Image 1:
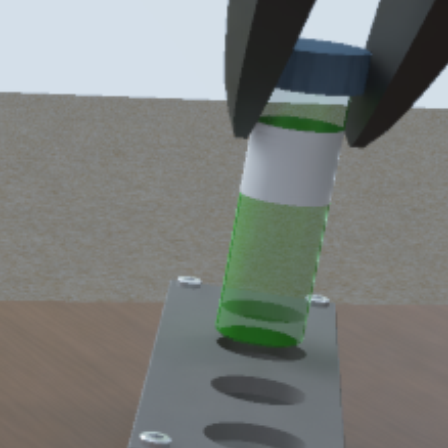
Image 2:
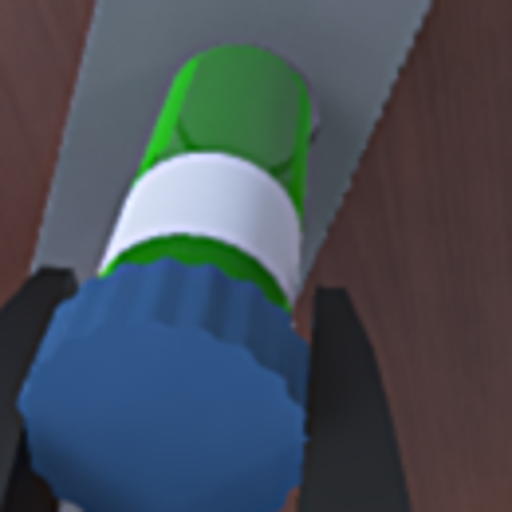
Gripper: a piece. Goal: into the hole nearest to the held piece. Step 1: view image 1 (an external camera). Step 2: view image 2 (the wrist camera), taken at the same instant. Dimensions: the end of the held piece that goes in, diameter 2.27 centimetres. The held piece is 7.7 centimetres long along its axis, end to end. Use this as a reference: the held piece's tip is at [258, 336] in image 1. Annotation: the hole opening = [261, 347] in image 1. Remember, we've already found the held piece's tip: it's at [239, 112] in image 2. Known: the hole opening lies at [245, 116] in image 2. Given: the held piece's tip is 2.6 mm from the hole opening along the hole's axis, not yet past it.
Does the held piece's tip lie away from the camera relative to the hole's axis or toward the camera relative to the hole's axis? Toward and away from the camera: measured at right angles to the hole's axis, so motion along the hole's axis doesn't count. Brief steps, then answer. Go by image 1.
Image 1: tip at [258, 336], hole at [261, 347]
Image 2: tip at [239, 112], hole at [245, 116]
Let g be the gap along the axis, d the offset away from image 1's camera, and s the offset to the right in image 1
s ≈ -1.3 mm
In image 1 it looks 2.8 mm out along the axis: 0.97 g + 0.25 d = 2.8
In image 2 it looks -0.3 mm out along the axis: 0.41 g - 0.9 d + 0.13 s = -0.3
Solving: g = 2.5 mm, d = 1.3 mm
Answer: away
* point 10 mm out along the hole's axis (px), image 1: [268, 311]
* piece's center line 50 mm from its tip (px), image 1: [293, 151]
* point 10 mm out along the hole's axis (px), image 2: [239, 143]
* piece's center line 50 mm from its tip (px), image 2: [198, 286]
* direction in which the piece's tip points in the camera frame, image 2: [0.10, -0.59, 0.80]
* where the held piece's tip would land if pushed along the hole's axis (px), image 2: [241, 106]
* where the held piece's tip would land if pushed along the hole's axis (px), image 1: [256, 345]

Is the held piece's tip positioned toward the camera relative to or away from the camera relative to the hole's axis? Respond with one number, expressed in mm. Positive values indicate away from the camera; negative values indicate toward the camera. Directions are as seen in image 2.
-1.5
